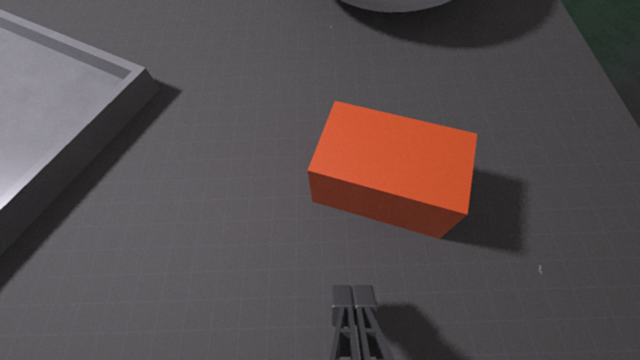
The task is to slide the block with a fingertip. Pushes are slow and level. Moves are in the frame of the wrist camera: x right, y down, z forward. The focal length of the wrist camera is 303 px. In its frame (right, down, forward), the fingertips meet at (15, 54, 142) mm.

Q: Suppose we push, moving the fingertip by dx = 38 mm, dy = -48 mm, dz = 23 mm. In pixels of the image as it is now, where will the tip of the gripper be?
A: (416, 190)

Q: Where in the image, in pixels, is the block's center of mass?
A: (387, 170)

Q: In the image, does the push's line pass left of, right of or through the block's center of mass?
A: Right of it

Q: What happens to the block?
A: It slides, and turns counterclockwise by about 25° (seen from above).

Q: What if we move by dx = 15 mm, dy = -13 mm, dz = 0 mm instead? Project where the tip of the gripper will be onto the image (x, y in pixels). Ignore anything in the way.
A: (384, 266)

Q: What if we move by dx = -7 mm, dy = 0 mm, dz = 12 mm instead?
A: (335, 286)

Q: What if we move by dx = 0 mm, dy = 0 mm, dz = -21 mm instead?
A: (357, 314)
